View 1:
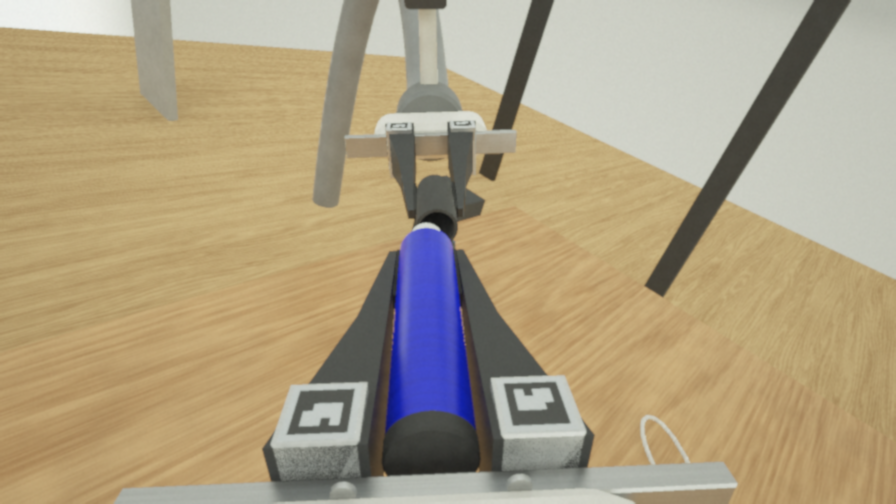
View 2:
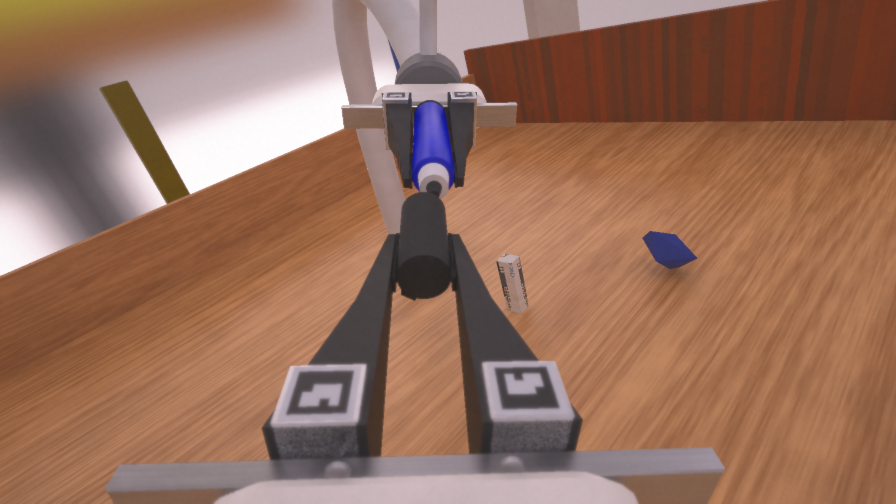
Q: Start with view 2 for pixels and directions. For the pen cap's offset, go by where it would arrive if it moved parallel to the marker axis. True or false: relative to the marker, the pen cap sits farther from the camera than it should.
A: True
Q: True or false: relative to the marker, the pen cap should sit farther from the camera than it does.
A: False
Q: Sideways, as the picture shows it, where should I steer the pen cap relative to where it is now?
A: Further right
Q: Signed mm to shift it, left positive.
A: -5.3 mm
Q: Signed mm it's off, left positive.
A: 5.3 mm
